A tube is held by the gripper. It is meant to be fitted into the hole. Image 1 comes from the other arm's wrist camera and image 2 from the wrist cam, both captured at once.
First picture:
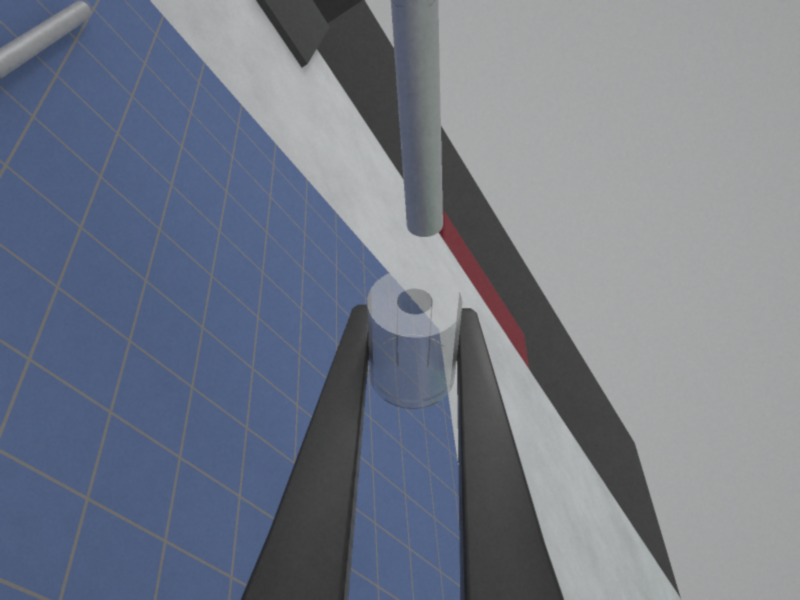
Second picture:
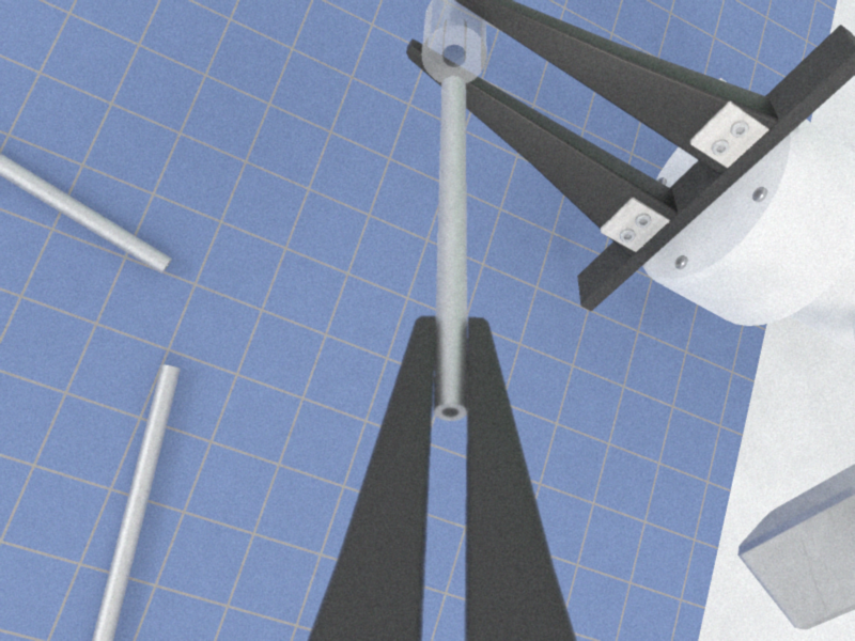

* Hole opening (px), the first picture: [414, 301]
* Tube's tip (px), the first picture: [424, 224]
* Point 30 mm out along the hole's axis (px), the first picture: [419, 178]
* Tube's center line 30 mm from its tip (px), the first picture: [418, 77]
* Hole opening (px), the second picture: [454, 56]
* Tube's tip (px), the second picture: [453, 86]
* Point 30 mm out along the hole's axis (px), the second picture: [452, 111]
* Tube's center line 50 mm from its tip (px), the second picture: [452, 214]
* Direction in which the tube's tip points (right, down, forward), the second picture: [0.03, -0.78, 0.63]
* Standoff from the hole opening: 19.4 mm
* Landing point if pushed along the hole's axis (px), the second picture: [454, 51]
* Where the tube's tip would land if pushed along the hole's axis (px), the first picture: [421, 299]
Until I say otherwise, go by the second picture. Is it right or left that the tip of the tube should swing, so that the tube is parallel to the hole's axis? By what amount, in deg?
Right, 1 deg
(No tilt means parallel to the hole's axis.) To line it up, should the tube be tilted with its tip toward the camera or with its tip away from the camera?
Tilt it 5° with its tip away from the camera.
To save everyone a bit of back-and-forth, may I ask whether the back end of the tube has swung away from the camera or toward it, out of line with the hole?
Away
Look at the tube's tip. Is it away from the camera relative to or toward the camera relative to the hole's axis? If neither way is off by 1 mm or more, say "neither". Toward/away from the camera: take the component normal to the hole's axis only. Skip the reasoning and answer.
Toward
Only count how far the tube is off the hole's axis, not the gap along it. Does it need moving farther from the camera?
Yes.
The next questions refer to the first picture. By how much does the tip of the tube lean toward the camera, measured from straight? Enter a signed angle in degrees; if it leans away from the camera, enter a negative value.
-3°
